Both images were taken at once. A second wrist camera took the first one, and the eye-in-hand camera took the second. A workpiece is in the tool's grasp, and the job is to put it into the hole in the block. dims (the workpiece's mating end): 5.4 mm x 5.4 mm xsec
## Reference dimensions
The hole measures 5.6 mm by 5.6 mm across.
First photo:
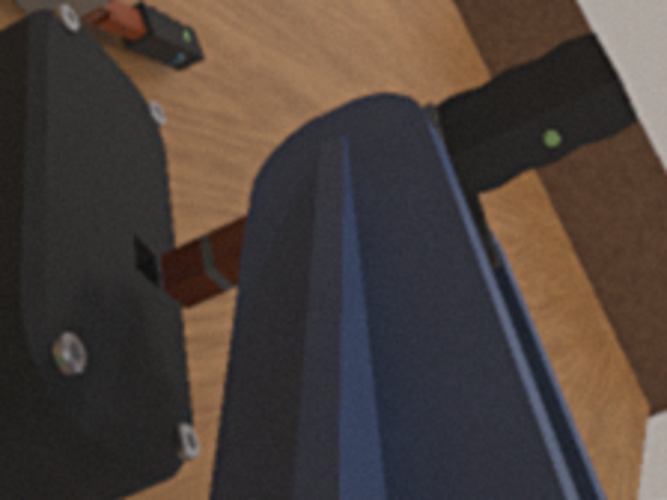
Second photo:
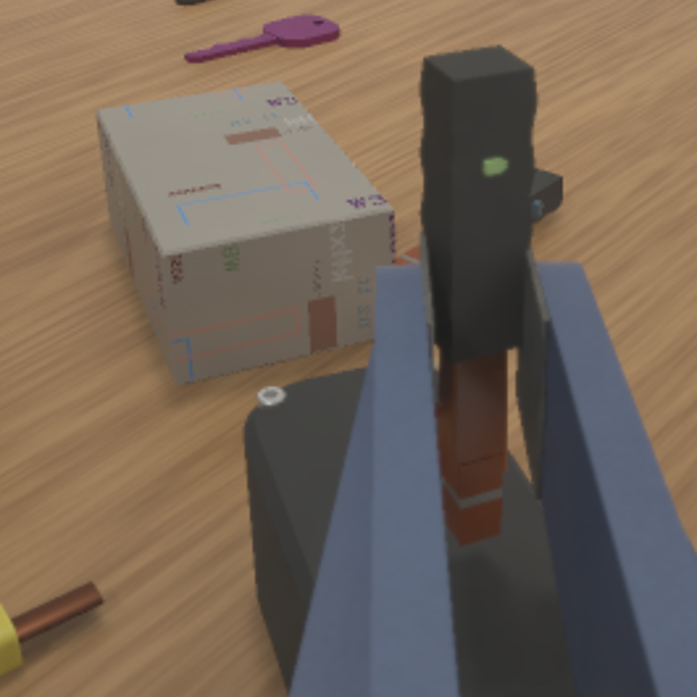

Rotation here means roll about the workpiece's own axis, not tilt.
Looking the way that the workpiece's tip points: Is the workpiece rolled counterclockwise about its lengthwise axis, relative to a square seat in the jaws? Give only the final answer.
Yes
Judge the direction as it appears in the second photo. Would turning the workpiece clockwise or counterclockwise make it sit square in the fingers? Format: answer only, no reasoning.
Clockwise
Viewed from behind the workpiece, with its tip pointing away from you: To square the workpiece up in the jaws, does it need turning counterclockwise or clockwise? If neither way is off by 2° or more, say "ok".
Clockwise
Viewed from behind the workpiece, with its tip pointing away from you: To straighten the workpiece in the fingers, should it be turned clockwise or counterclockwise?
Clockwise
